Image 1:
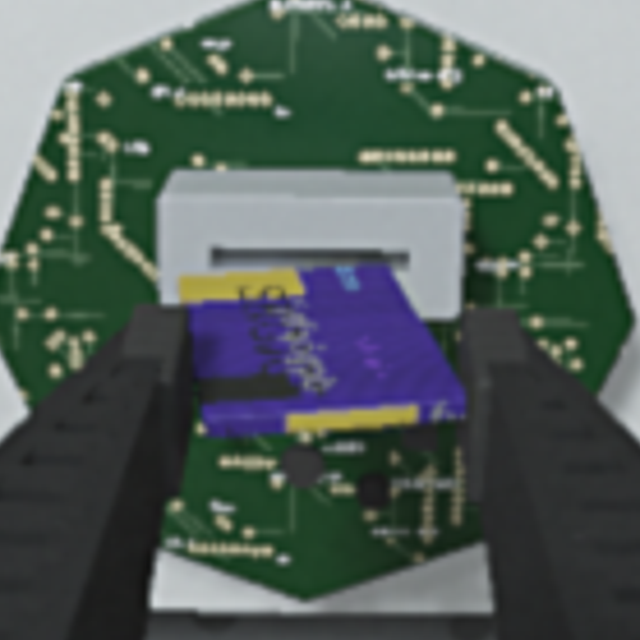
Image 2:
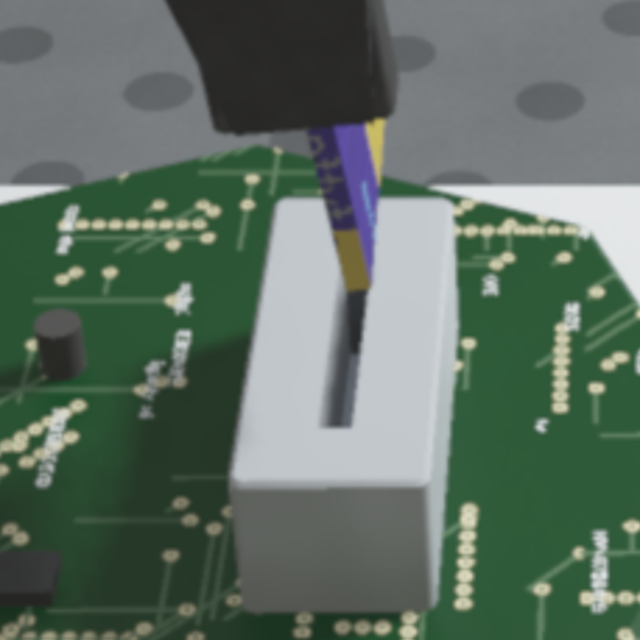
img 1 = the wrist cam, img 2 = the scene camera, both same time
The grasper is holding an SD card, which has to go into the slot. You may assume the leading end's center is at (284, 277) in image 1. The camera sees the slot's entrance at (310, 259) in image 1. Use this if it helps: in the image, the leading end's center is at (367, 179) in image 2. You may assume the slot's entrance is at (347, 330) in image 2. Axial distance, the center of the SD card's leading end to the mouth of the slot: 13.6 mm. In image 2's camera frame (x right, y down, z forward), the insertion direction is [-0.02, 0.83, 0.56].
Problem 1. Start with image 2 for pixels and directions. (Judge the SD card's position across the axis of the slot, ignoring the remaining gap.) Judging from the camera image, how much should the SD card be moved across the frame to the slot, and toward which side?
2.4 mm toward the left

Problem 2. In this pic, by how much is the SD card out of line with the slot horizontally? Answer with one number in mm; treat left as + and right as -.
-2.4 mm

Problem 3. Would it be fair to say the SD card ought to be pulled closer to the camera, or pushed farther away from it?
pulled

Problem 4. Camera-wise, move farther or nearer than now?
Nearer

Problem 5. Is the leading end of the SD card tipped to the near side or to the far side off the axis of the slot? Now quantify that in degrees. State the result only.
far side, 10°

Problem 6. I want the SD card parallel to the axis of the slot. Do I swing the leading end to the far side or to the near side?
near side
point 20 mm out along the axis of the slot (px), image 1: (307, 315)
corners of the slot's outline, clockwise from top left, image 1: (210, 247), (410, 250), (410, 271), (210, 268)
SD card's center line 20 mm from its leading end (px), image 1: (315, 359)
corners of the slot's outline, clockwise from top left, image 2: (342, 240), (374, 240), (352, 428), (317, 428)
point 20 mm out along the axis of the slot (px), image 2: (333, 134)
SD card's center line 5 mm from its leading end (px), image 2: (357, 136)
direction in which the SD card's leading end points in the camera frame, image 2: [0.07, 0.70, 0.71]
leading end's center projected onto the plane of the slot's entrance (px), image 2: (375, 309)
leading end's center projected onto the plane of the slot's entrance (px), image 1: (288, 242)

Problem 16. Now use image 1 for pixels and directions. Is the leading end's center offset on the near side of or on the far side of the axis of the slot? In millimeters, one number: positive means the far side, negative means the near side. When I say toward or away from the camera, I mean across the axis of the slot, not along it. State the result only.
-1.9

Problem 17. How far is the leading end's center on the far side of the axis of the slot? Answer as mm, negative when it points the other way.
-1.9
